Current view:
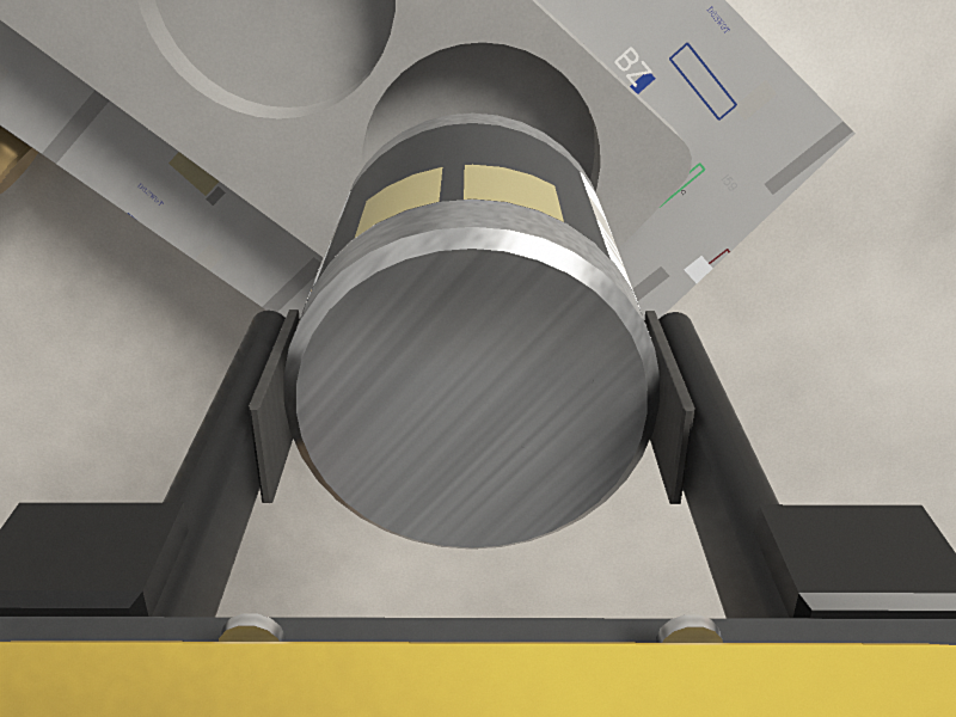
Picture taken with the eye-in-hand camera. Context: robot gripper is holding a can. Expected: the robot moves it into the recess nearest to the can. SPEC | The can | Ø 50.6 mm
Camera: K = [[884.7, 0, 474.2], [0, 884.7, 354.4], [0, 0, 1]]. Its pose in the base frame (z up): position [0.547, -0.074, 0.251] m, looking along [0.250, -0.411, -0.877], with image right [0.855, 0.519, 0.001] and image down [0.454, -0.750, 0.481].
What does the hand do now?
It's lined up and straight, so guide it straight in.
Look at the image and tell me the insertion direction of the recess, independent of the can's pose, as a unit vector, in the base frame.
[0.00, 0.00, -1.00]
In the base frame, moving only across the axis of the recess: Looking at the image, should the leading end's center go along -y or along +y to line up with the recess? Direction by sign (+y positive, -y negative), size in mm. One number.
+0.3
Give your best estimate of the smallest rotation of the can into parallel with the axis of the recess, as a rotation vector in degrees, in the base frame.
[0, 0, 0]
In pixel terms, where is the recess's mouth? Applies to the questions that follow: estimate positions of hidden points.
[481, 166]
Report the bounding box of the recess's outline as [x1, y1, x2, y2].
[362, 42, 599, 275]
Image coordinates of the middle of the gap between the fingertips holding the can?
[472, 353]
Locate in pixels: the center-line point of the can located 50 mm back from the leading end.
[471, 371]
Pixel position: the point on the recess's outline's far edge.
[482, 275]
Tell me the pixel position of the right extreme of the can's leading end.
[592, 241]
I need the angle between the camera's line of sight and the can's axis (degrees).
22 degrees
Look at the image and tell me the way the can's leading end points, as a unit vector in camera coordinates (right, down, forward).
[0.00, -0.48, 0.88]
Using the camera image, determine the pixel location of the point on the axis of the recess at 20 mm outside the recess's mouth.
[482, 192]
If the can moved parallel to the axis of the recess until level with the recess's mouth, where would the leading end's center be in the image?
[472, 163]
